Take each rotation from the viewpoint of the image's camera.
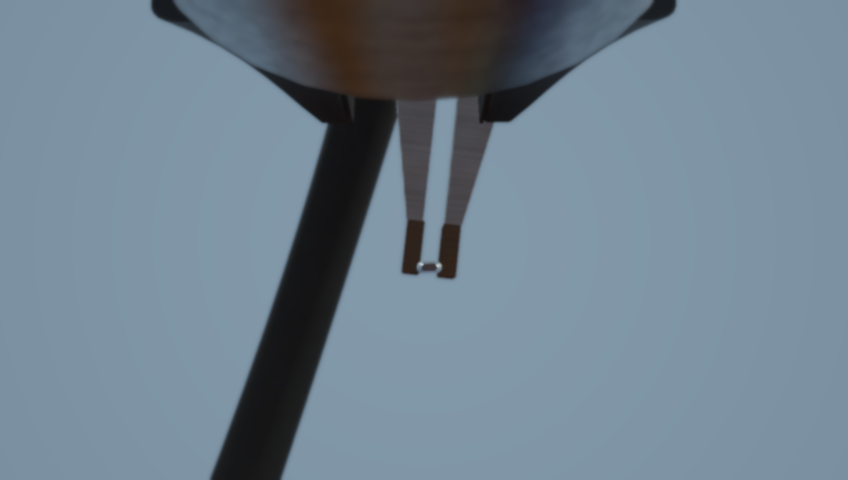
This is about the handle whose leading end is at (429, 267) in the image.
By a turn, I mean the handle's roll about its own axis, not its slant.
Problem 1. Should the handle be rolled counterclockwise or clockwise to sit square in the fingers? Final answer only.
clockwise
